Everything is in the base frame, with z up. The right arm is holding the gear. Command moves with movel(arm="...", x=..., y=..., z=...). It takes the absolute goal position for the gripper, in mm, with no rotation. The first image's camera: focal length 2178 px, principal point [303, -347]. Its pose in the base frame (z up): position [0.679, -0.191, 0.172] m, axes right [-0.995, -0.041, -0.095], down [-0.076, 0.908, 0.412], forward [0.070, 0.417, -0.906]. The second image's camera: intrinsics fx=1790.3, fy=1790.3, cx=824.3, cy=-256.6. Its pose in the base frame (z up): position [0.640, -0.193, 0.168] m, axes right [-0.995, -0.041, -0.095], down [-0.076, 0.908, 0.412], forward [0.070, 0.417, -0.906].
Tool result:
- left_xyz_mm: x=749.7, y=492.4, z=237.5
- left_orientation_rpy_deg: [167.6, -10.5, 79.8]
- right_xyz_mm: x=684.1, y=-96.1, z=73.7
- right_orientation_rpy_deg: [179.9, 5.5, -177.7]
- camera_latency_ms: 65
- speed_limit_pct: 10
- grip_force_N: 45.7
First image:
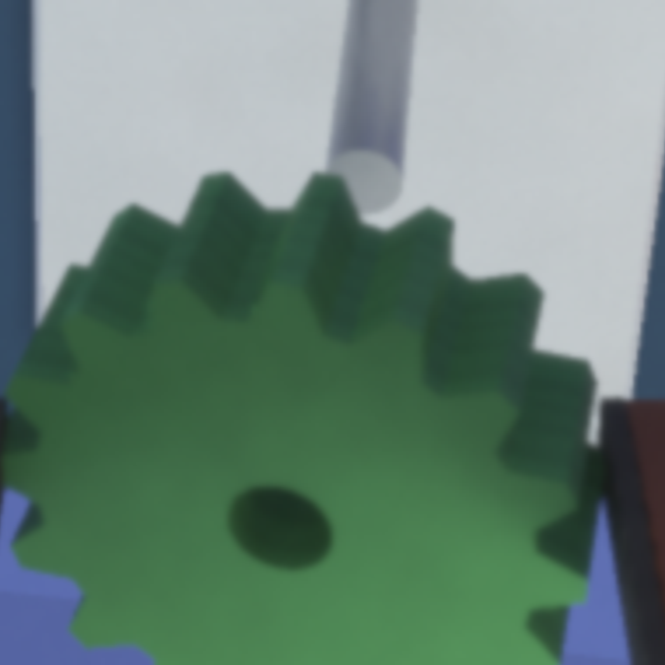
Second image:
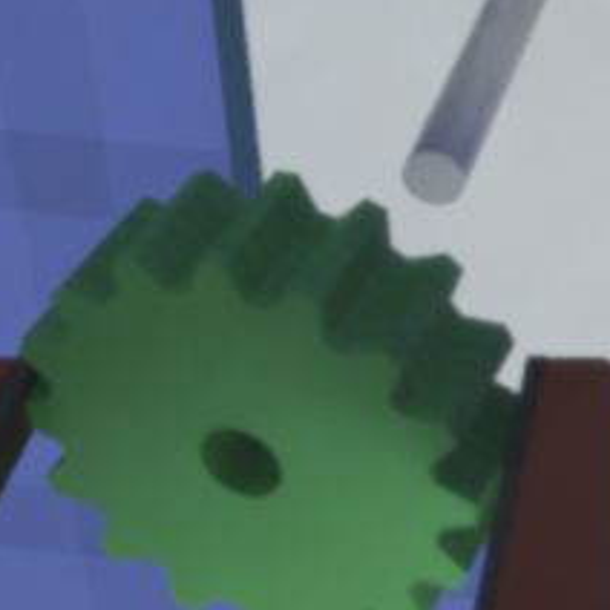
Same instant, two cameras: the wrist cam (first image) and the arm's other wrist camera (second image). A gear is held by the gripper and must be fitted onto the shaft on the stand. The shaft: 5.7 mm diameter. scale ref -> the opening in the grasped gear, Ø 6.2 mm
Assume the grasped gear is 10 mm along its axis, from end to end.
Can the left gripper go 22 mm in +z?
movel(arm="left", x=749.7, y=492.4, z=259.5)
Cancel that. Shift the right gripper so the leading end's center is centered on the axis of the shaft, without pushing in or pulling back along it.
movel(arm="right", x=683.1, y=-92.0, z=73.7)
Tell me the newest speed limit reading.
10%
